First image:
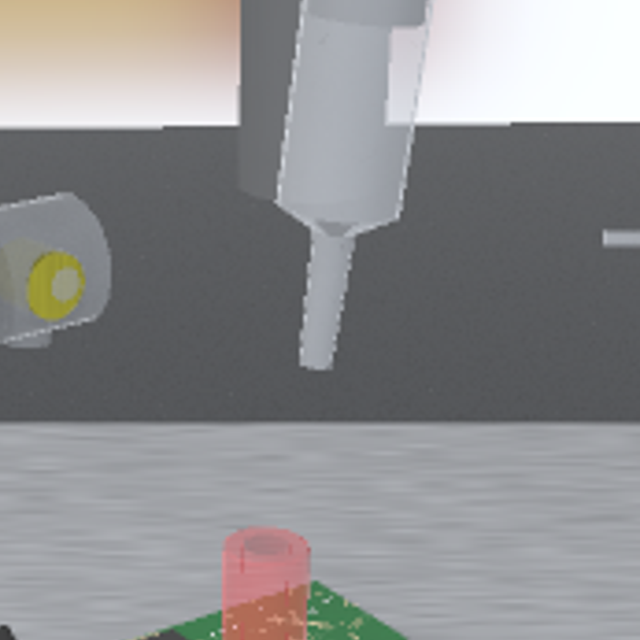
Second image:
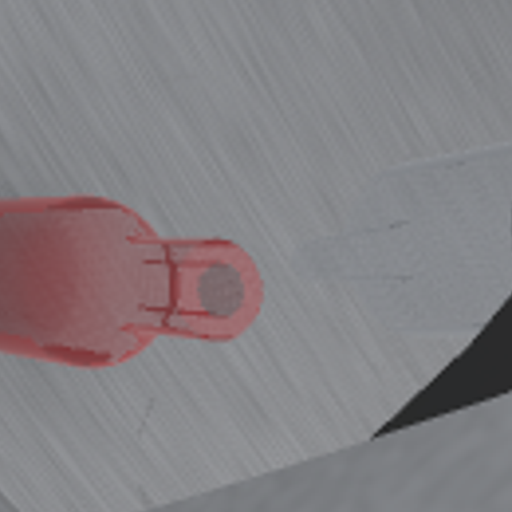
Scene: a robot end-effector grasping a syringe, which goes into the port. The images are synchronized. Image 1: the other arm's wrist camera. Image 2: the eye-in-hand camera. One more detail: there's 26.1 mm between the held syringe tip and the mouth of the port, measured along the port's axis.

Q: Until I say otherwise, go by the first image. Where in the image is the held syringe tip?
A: x=314, y=364

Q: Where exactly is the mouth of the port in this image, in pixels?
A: x=266, y=544

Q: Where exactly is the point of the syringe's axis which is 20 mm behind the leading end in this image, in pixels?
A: x=336, y=216

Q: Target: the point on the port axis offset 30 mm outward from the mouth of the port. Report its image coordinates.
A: x=272, y=340

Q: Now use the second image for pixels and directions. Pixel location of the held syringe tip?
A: x=309, y=261

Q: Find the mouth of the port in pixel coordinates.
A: x=221, y=290

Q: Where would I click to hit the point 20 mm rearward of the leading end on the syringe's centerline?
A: x=414, y=250

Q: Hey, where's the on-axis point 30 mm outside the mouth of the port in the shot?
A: x=371, y=297

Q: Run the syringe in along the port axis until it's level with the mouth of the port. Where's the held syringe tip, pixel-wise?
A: x=185, y=258

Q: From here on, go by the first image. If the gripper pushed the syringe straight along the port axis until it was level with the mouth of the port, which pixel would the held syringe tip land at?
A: x=307, y=539

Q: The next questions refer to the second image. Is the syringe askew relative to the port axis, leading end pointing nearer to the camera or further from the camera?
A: Further

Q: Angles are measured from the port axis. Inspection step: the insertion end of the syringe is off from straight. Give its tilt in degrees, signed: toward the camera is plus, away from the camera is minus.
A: -6°

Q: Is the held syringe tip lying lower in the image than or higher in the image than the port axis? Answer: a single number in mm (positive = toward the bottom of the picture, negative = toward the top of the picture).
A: -3.5

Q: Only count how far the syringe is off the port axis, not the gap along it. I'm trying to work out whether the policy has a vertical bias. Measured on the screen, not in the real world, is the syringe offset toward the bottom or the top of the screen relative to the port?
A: Top

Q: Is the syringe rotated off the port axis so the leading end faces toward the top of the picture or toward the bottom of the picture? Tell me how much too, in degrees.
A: 3° down

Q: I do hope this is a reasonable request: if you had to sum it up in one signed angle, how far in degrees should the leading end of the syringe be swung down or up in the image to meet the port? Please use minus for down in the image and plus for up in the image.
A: +3°

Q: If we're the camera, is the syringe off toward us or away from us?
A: toward us
